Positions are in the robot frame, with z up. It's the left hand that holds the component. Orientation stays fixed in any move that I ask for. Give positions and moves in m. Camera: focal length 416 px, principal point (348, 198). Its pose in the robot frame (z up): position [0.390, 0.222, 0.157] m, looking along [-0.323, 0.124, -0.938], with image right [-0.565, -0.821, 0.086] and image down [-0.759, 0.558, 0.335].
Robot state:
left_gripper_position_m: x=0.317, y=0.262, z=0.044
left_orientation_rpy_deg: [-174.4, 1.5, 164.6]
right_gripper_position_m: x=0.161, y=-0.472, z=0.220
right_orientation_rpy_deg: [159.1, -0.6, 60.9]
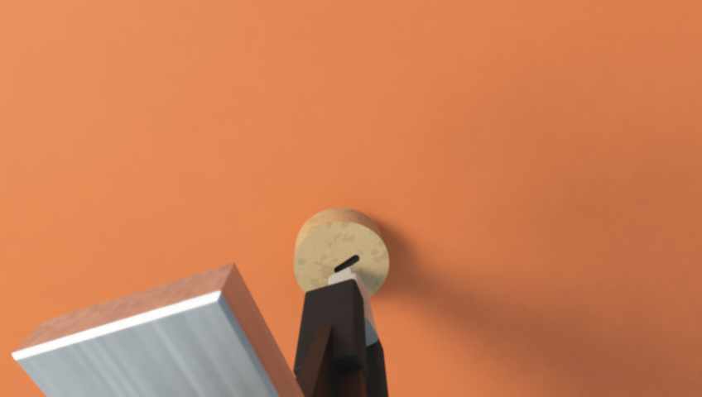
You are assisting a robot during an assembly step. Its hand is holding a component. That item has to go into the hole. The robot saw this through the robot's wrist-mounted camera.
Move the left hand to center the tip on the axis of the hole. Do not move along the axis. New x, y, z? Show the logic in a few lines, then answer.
Now at x=0.317, y=0.262, z=0.044
Move by x=0.000, y=-0.004, z=0.000
x: 0.317 + 0.000 = 0.317
y: 0.262 - 0.004 = 0.258
z: 0.044 + 0.000 = 0.044
Answer: x=0.317, y=0.258, z=0.044

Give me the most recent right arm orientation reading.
[159.1, -0.6, 60.9]
